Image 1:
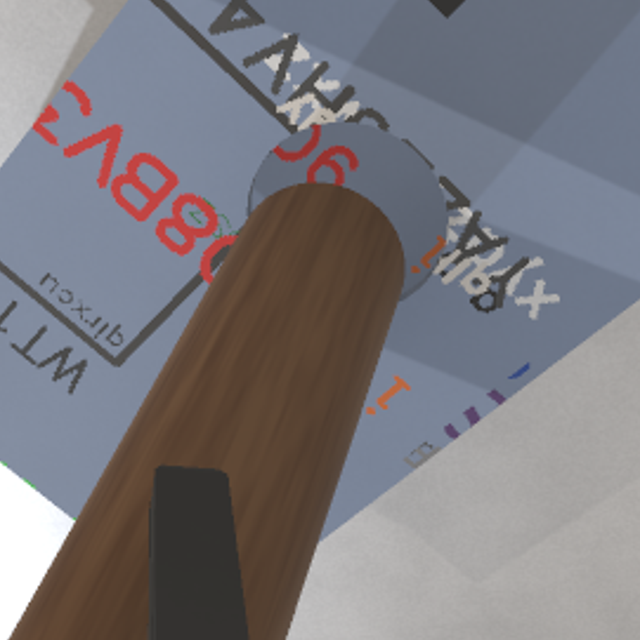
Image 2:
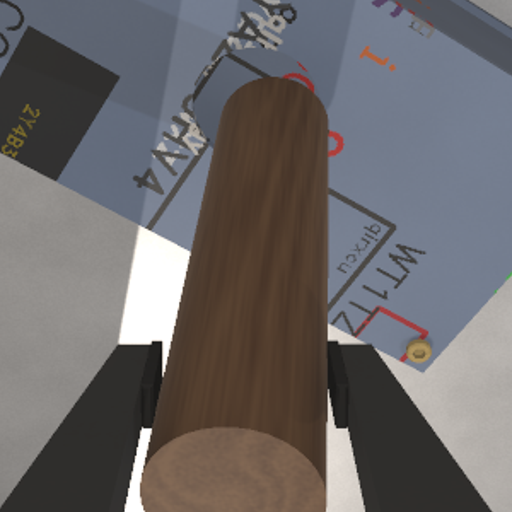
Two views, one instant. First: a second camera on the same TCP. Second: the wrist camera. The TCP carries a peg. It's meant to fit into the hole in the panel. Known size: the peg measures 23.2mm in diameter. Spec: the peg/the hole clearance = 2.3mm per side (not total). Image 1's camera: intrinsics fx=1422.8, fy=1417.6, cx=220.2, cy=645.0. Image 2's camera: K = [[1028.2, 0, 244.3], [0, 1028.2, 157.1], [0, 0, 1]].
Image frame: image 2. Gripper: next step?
Swing the peg's tail end 3° to the right, pivoting on its tip. Move the peg 3.9 mm to the left and 1.8 mm toward the viewer. Then guide it straight in.
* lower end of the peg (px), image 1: [319, 265]
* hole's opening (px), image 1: [346, 221]
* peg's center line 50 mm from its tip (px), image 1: [233, 459]
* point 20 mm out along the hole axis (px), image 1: [316, 293]
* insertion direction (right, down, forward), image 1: [0.25, -0.67, 0.70]
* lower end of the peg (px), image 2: [274, 127]
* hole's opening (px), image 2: [256, 107]
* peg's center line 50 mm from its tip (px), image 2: [259, 257]
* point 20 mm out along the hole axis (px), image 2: [255, 149]
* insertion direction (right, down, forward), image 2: [0.01, -0.47, 0.88]
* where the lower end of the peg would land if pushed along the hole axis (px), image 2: [273, 114]
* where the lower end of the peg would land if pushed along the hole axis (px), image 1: [328, 244]
